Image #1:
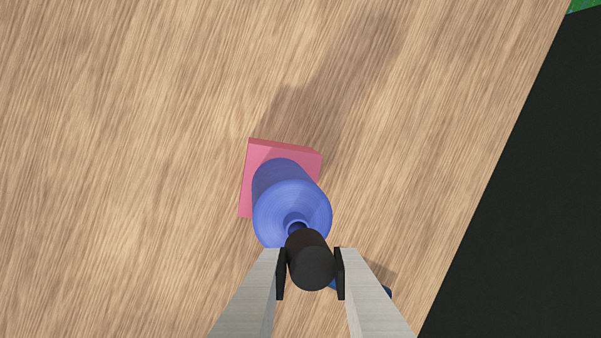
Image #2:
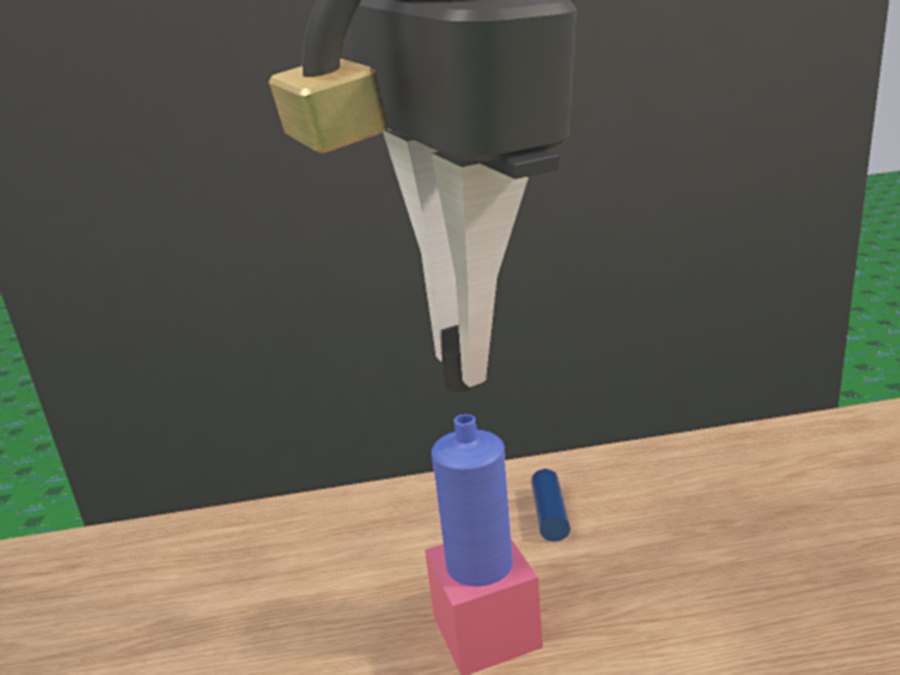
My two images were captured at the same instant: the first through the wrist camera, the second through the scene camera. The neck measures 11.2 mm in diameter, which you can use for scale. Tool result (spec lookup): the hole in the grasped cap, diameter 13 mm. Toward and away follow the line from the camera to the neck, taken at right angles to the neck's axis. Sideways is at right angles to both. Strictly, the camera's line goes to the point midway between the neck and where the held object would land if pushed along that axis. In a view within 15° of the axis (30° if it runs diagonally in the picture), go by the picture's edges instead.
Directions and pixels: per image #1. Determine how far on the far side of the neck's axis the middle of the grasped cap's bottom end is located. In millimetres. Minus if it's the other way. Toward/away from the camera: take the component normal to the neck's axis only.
-0.5

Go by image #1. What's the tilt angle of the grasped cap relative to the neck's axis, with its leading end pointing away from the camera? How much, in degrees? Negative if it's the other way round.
0
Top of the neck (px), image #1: [298, 231]
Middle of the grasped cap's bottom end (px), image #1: [304, 247]
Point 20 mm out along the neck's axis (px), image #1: [304, 248]
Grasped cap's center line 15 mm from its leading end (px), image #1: [311, 263]
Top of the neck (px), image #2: [464, 419]
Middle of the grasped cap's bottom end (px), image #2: [460, 385]
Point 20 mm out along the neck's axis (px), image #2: [461, 385]
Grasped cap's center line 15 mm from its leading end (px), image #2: [457, 359]
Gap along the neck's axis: 20.4 mm
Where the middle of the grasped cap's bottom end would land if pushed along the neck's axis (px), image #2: [463, 419]
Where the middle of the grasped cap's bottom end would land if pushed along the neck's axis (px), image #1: [298, 230]
